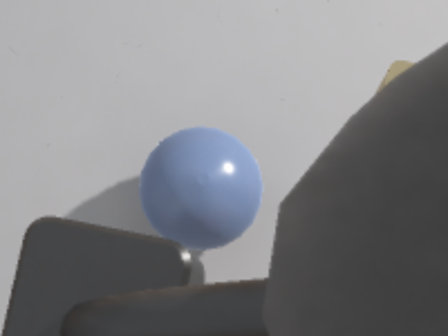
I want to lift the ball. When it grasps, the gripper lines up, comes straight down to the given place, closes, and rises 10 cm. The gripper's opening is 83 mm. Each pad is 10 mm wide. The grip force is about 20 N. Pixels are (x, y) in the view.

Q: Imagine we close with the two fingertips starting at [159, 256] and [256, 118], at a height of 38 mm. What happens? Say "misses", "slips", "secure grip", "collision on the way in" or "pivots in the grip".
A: secure grip
